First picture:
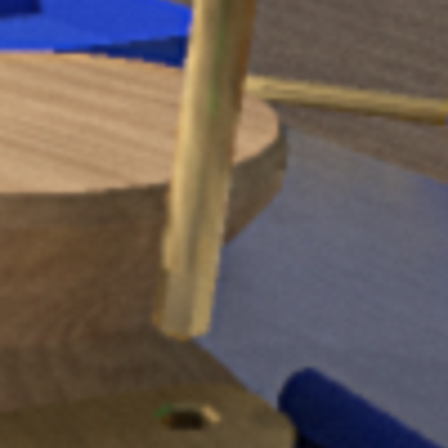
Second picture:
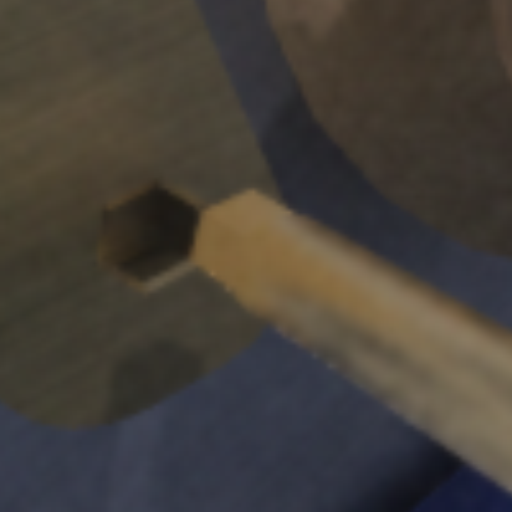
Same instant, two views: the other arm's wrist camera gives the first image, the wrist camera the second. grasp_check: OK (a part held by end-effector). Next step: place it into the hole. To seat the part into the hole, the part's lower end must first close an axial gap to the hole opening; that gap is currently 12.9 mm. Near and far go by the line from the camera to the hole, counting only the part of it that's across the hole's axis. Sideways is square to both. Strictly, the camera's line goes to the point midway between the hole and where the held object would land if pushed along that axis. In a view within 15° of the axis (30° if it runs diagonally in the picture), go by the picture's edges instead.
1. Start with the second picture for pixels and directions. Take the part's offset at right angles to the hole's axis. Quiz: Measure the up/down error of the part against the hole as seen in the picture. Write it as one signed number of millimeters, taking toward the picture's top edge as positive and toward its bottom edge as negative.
+2.4 mm

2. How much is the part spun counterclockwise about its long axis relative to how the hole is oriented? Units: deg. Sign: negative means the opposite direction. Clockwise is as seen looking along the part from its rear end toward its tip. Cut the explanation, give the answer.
-4

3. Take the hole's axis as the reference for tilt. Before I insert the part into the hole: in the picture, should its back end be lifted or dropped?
Lifted

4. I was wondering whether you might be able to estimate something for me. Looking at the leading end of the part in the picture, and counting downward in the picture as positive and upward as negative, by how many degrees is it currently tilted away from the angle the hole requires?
-5°

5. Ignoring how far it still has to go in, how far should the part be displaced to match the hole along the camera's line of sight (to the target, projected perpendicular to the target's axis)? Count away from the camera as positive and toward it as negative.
-1.8 mm

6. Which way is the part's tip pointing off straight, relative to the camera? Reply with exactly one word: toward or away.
toward

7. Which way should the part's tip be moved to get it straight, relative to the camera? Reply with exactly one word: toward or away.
away
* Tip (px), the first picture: (179,329)
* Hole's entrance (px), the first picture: (185,416)
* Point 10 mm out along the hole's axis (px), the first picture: (187,354)
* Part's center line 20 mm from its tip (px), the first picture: (198,199)
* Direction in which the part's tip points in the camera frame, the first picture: [-0.15, 0.91, 0.40]
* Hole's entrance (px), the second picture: (154,235)
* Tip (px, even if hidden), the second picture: (237,236)
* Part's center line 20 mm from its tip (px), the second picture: (334,297)
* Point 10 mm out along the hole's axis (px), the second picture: (192,250)
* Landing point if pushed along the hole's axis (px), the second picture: (186,217)
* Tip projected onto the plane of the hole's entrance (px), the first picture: (177,408)
